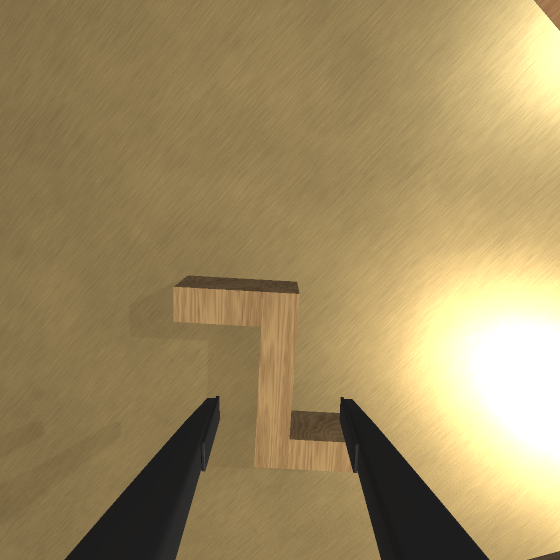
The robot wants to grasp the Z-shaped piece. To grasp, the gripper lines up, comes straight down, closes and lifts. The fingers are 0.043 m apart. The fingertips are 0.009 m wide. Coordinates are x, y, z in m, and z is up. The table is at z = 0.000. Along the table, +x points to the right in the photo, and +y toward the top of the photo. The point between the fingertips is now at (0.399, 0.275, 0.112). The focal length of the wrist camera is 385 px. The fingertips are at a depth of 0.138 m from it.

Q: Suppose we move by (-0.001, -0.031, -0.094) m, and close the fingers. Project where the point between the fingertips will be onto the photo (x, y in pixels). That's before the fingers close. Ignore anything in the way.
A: (278, 373)

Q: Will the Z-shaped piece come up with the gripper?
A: Yes

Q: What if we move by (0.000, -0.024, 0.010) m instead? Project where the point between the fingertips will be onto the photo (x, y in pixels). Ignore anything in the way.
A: (279, 485)

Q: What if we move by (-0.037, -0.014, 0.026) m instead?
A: (157, 494)

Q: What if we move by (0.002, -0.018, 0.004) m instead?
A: (284, 459)

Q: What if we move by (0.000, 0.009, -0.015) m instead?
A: (279, 366)
